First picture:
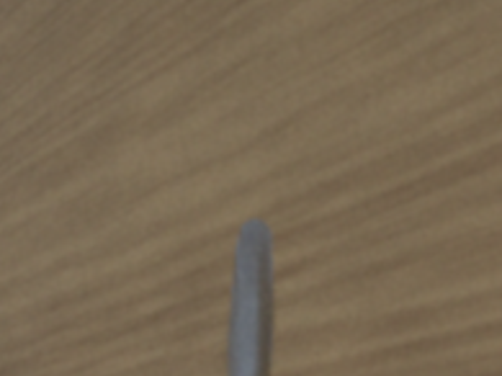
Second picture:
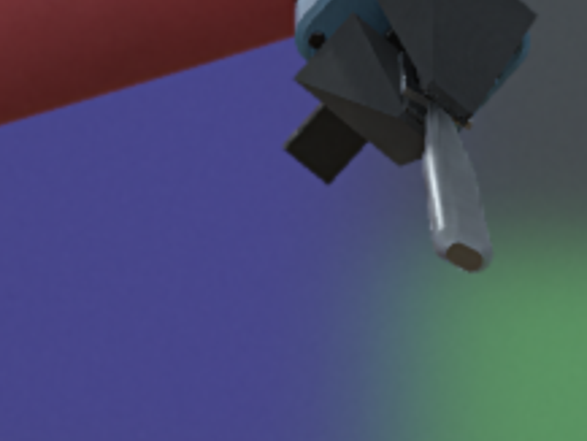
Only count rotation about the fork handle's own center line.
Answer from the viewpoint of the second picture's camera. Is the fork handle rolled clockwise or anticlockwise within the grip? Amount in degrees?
12° anticlockwise
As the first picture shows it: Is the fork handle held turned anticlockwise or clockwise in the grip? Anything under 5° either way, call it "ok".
Clockwise
